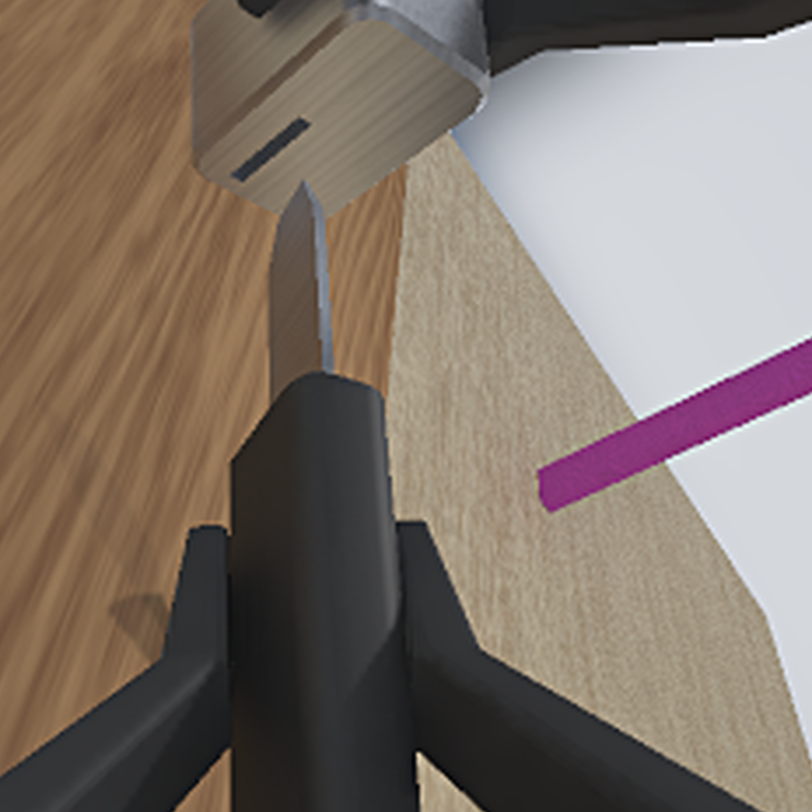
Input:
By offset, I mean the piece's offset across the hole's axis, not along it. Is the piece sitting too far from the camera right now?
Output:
No

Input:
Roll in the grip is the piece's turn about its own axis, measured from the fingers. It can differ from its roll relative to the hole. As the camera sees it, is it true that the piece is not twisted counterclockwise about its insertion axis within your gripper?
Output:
Yes

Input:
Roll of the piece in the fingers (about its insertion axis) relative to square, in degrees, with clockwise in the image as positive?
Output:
25°

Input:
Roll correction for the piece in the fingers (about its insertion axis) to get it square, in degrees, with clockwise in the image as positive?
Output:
-25°

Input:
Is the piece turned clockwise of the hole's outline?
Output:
No.

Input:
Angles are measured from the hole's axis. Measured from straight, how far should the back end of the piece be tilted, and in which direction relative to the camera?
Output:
10°, away from the camera

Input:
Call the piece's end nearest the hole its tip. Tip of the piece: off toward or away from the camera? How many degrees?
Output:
Away, 10°

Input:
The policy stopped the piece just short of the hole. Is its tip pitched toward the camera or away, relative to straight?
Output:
Its tip is pitched away from the camera.

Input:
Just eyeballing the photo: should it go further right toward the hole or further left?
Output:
It should go further left.

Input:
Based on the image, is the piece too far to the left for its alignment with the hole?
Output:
No
